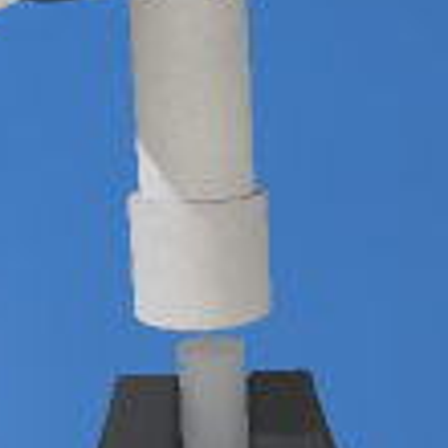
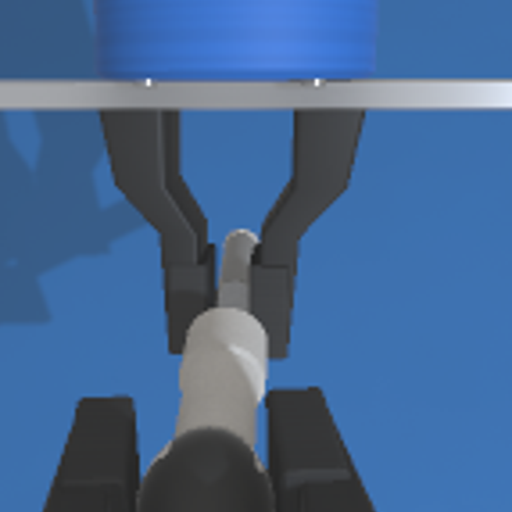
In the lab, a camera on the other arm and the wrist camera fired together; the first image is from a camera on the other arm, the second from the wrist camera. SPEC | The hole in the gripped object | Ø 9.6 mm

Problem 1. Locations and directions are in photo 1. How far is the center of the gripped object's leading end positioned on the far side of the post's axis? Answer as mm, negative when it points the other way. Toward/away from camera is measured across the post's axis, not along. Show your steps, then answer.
Photo 1: leading end at (203, 312), post at (210, 345)
Photo 2: leading end at (226, 342), post at (226, 370)
Let g be the gap along the axis, d the offset away from photo 1's camera, and s the offset to the right in photo 1
s ≈ -0.7 mm
In photo 1 it looks 4.0 mm out along the axis: 0.95 g + 0.3 d = 4.0
In photo 2 it looks -5.7 mm out along the axis: 0.53 g + 0.84 d + 0.1 s = -5.7
Solving: g = 7.9 mm, d = -11.7 mm
Final answer: -11.7
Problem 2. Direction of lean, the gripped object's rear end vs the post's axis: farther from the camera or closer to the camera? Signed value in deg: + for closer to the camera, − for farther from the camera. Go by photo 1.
0
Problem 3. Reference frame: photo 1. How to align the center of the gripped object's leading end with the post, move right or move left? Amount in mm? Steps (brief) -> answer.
Leading end at (203, 312), post at (210, 345)
Gap along the axis ≈ 7.9 mm
Pushed straight on, it lands at (206, 375)
Its miss has a component of 5.5 px left
Scale that way ≈ 7.8 px/mm
Offset = 5.5 / 7.8 = 0.7 mm
Final answer: right, 0.7 mm
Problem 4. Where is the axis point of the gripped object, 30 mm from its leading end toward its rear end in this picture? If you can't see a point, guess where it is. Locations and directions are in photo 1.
(190, 60)
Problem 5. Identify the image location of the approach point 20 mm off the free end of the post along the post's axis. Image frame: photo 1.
(203, 198)
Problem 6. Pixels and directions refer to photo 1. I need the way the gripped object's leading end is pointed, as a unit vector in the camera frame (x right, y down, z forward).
[0.05, 0.99, 0.15]
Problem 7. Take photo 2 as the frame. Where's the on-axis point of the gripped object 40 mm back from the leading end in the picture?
(210, 469)
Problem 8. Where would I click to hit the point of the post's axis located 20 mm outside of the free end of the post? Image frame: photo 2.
(220, 425)
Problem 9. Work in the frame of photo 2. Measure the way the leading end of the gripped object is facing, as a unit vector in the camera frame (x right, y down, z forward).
[0.12, -0.39, 0.91]
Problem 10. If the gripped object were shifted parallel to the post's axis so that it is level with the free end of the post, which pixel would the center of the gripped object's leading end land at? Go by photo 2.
(229, 323)
